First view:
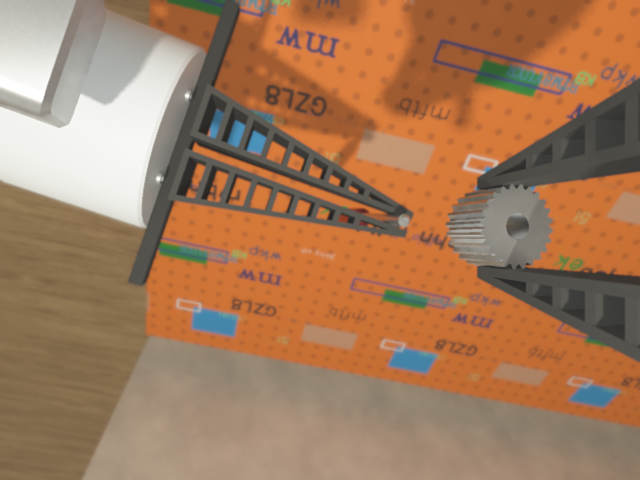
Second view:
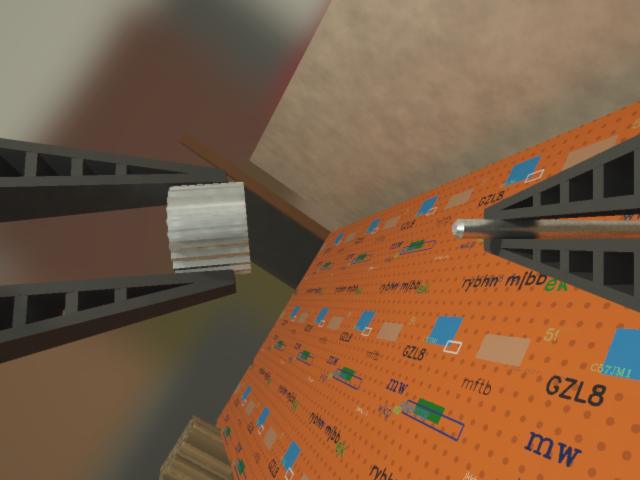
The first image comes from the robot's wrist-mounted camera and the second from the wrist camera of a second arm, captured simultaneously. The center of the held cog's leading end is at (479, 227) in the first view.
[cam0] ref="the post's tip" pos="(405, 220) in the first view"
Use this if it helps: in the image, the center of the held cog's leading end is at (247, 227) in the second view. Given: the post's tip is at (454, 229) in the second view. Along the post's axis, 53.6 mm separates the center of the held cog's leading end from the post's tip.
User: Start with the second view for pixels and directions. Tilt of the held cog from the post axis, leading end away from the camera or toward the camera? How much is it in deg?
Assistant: Toward, 3 degrees
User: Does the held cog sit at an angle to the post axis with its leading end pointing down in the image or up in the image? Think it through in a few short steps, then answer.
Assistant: Leading end at (247, 227)
10 mm back along its center line: (205, 231)
If it were straight, that would be at (204, 227)
The difference has a component of 3.6 px down in the image
At about 4.19 px/mm, that's 3.6 / 4.19 = 0.9 mm
Its back end leans asin(0.9 / 10) = 5° that way, so its leading end points up in the image
So: Up
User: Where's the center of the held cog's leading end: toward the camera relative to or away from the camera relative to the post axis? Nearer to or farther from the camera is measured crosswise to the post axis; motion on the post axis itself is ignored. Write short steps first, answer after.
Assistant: The second view: leading end at (247, 227), post at (454, 229)
The first view: leading end at (479, 227), post at (405, 220)
Let g be the gap along the axis, d the offset away from the second view's camera, and s the offset downward in the second view
s ≈ 0.0 mm
In the second view it looks 48.2 mm out along the axis: 0.88 g + 0.48 d = 48.2
In the first view it looks 21.6 mm out along the axis: 0.36 g + 0.89 d + 0.27 s = 21.6
Solving: g = 53.3 mm, d = 2.7 mm
So: Away
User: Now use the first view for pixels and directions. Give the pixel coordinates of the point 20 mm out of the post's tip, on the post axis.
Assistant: (425, 221)
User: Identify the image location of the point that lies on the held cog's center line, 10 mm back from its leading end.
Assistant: (500, 227)
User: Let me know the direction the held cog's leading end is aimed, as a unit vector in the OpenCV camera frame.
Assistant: [-0.25, 0.00, 0.97]
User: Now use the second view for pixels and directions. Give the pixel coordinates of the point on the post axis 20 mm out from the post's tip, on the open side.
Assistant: (382, 228)
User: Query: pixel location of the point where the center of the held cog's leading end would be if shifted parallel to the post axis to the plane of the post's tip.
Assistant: (450, 228)
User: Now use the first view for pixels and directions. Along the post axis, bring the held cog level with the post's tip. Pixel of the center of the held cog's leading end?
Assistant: (410, 222)
